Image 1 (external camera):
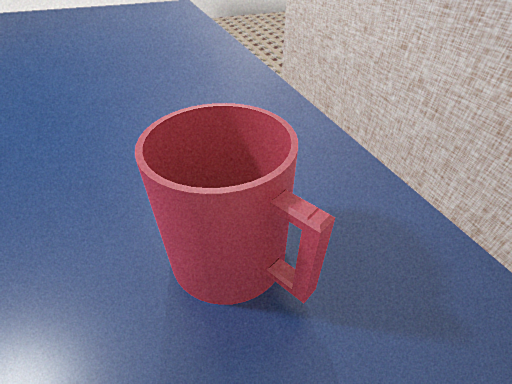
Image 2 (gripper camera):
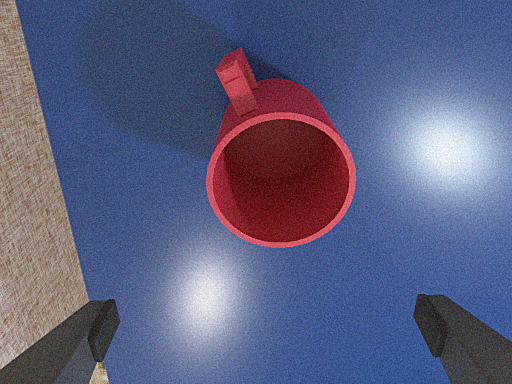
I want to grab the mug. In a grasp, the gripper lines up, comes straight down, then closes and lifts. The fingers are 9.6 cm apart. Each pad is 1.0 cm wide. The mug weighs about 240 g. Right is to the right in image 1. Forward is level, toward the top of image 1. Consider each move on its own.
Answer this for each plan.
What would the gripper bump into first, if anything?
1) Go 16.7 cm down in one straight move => The mug
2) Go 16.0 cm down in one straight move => The mug
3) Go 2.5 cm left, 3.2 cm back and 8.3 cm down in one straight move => Nothing
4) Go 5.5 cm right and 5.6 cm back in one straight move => Nothing
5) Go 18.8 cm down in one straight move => The mug
